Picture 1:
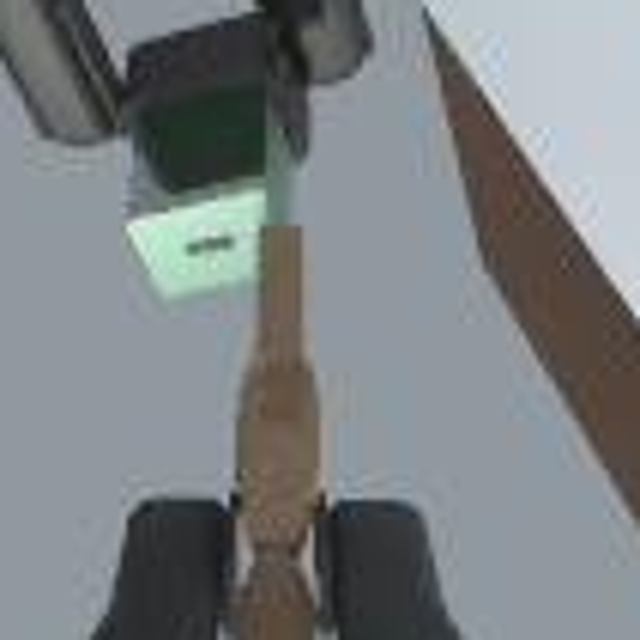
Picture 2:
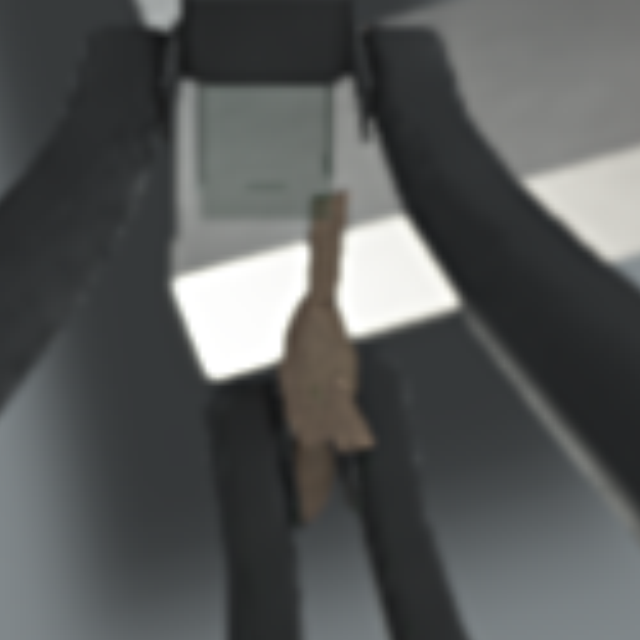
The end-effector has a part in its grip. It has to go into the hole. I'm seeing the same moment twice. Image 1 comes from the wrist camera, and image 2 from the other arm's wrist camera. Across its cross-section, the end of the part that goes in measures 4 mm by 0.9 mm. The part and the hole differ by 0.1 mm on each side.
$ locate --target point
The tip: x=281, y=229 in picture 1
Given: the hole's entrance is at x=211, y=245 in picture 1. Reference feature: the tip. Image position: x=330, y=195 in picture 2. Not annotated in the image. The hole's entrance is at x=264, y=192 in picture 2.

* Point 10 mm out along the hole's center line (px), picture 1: x=206, y=330
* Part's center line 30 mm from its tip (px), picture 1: x=277, y=540
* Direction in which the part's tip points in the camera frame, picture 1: [0.01, -0.82, 0.58]
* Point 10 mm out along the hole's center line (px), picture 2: x=264, y=280
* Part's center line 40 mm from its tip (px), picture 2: x=306, y=491
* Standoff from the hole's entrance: 0.2 mm
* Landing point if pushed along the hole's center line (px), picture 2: x=330, y=193
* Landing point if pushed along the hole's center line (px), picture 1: x=281, y=227

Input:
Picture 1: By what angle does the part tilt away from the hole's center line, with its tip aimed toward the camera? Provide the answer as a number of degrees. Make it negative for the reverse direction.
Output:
6

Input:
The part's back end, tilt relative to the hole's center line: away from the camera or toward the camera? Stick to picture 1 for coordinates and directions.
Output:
Away

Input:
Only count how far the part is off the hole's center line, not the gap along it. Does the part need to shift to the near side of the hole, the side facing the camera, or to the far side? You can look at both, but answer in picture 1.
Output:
far

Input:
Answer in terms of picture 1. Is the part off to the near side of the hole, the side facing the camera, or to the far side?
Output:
near

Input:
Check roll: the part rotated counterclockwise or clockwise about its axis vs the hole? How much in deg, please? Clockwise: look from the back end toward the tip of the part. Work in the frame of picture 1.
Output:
Unclear from this view: probably between 47 degrees clockwise and 6 degrees clockwise. I'd look again from closer, or from another side.

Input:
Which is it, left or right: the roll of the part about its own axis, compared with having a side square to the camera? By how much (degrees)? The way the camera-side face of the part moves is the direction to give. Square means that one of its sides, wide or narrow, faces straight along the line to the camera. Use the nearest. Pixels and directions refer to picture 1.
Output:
Unclear from this view: probably between 20 degrees left and 21 degrees right. I'd look again from closer, or from another side.

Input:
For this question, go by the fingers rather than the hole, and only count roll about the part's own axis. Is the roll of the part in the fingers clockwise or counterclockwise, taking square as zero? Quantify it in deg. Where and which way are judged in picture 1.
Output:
Hard to tell from this view: probably between 10 degrees clockwise and 31 degrees counterclockwise. I'd look again from closer, or from another side.

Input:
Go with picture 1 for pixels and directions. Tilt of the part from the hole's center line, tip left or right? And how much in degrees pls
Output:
0 degrees
